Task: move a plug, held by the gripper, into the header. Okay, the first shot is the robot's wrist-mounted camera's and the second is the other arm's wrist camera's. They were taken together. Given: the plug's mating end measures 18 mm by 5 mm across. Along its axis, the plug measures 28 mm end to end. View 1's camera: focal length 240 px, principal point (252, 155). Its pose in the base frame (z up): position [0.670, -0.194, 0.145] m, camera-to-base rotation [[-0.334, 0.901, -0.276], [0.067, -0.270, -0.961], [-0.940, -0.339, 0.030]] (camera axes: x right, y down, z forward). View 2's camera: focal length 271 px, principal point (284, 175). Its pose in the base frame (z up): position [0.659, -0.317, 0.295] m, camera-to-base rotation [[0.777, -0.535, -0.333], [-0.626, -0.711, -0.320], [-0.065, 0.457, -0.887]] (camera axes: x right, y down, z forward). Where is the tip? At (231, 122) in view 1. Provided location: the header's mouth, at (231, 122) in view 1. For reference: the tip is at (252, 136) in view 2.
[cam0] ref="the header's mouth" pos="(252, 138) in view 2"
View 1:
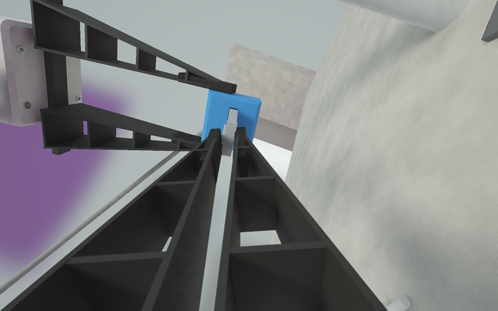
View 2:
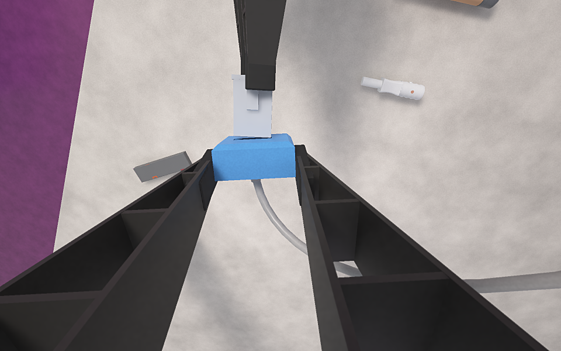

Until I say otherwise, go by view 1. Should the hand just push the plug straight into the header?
No. Tilt the plug's tail end 5 degrees up in the image, pivoting on its tip. Then push it straight in.

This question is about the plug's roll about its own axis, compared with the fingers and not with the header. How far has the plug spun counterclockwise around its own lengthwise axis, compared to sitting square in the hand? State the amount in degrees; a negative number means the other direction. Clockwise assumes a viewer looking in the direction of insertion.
-15
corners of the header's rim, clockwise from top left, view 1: (229, 107), (238, 109), (232, 136), (224, 135)
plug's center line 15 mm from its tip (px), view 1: (230, 131)
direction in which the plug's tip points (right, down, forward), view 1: [-0.03, -0.45, 0.89]
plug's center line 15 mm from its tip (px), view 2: (253, 105)
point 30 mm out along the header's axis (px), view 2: (247, 73)
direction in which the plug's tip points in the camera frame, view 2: [-0.05, 0.96, 0.26]
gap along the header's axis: 0.9 mm
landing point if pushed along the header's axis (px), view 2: (252, 138)
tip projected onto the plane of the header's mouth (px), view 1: (231, 122)

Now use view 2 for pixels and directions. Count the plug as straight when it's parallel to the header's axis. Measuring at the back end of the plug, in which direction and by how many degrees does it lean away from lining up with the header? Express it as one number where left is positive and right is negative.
-5°
